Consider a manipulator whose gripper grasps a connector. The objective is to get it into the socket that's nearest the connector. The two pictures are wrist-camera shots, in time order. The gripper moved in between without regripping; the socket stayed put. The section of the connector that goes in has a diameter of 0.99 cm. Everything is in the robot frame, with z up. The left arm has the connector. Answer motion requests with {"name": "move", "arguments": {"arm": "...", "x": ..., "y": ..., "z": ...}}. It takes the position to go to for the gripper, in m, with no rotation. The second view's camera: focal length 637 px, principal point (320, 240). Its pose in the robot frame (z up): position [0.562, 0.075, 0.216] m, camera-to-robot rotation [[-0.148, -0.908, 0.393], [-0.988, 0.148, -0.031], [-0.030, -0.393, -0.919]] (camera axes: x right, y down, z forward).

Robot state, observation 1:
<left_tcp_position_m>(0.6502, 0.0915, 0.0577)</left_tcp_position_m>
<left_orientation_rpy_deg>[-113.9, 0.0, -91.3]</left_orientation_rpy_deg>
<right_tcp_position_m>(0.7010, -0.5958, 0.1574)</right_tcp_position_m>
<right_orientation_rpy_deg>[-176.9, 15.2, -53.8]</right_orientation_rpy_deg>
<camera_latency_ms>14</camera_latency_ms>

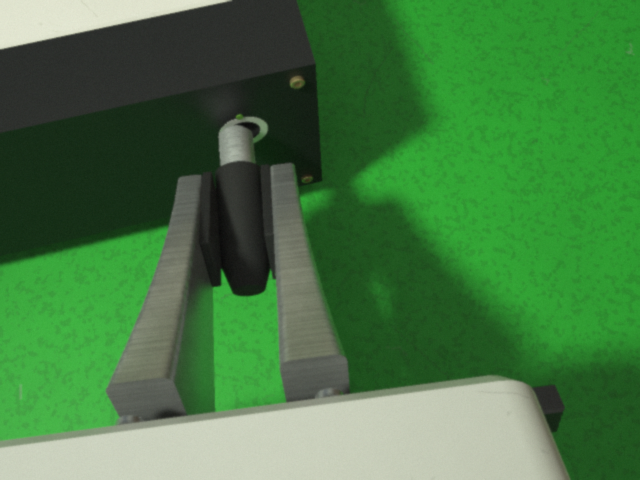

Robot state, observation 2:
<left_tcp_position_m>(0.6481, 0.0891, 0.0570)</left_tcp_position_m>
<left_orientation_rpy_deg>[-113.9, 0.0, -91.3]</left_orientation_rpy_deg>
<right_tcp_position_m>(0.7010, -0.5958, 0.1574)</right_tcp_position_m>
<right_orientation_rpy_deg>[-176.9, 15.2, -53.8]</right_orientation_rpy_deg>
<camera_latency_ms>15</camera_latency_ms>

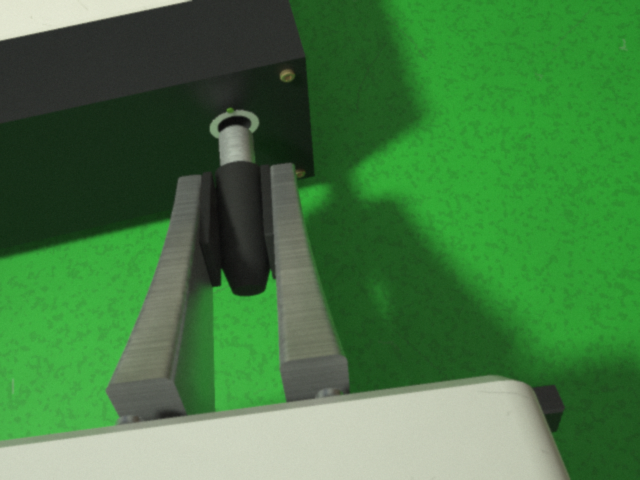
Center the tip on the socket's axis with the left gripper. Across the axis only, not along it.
{"name": "move", "arguments": {"arm": "left", "x": 0.6481, "y": 0.0890, "z": 0.0546}}
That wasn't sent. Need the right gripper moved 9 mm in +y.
{"name": "move", "arguments": {"arm": "right", "x": 0.7010, "y": -0.5868, "z": 0.1574}}
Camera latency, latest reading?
15 ms
